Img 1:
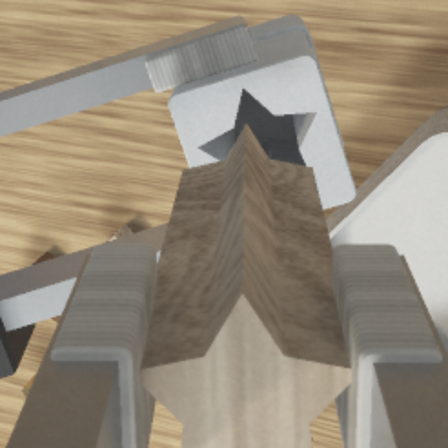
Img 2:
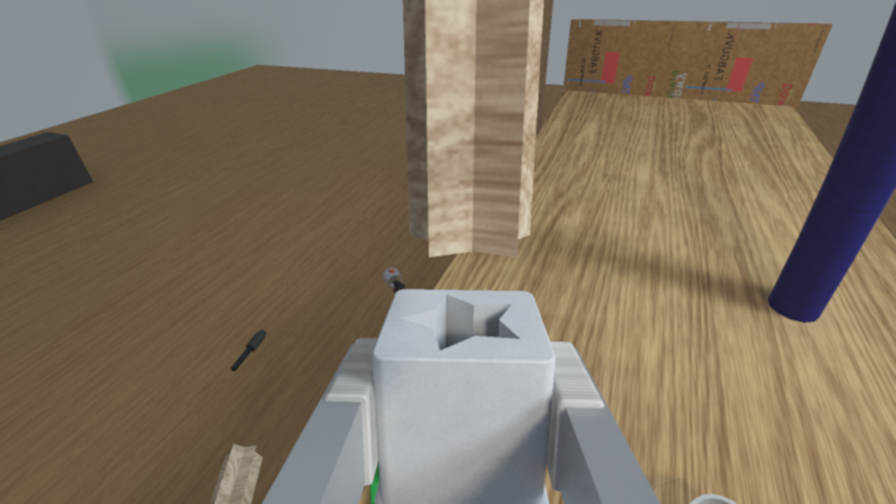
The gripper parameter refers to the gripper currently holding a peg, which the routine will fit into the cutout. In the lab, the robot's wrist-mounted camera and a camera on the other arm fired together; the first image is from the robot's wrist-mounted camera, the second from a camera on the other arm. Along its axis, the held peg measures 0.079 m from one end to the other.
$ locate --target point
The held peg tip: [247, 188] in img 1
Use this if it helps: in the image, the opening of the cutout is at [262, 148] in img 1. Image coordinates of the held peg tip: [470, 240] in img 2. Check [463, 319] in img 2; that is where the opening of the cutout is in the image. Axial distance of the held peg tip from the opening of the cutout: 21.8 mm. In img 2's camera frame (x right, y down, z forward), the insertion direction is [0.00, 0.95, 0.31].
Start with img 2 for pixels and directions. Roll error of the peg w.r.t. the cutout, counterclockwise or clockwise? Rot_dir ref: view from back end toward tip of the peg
Clockwise

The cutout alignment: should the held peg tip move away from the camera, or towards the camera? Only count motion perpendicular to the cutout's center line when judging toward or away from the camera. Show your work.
Img 2: tip at [470, 240], cutout at [463, 319]
Img 1: tip at [247, 188], cutout at [262, 148]
Let g be the gap along the axis, d the offset away from img 2's camera, and s the offset to the right in img 2
s ≈ 1.4 mm
In img 2 it looks 17.7 mm out along the axis: 0.89 g + 0.45 d = 17.7
In img 1 it looks -3.7 mm across the axis (right is positive): 0.97 d + 0.24 s = -3.7
Solving: g = 22.0 mm, d = -4.2 mm
Answer: Away
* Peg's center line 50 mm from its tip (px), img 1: [246, 294]
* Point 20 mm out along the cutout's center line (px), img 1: [264, 174]
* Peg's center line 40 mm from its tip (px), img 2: [473, 46]
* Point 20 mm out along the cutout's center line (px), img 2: [464, 242]
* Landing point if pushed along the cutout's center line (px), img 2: [469, 327]
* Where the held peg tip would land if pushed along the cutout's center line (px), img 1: [248, 158]

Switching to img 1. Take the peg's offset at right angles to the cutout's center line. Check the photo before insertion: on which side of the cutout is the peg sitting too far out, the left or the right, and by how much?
The left, 3.6 mm

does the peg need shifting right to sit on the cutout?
yes

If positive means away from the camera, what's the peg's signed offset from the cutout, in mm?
+2.5 mm
